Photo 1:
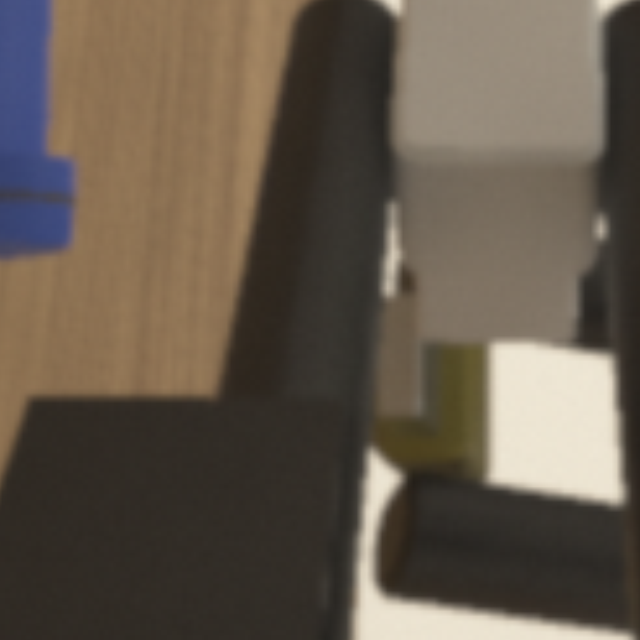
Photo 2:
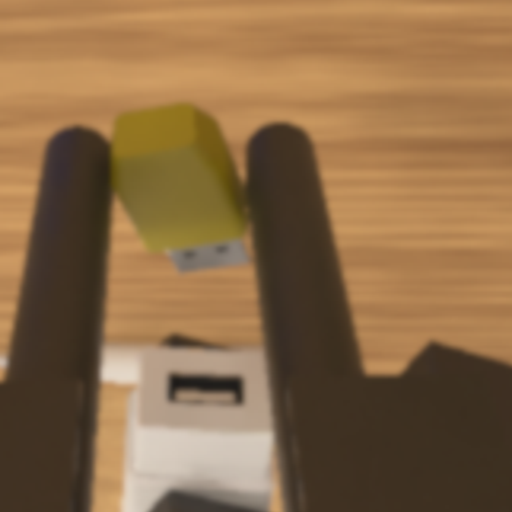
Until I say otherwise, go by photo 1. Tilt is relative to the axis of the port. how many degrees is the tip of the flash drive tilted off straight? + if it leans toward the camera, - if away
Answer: +18°

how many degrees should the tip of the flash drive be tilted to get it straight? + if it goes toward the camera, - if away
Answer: -18°

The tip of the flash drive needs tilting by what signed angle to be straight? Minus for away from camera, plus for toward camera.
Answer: -18°

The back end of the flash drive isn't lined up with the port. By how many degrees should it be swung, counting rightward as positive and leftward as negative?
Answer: -9°

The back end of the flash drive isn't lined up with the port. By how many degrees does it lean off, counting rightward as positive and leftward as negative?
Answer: +9°

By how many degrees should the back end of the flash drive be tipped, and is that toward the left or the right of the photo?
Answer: 9°, toward the left.

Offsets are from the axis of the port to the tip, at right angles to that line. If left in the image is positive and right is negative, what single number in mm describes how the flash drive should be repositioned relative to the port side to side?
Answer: -9.9 mm
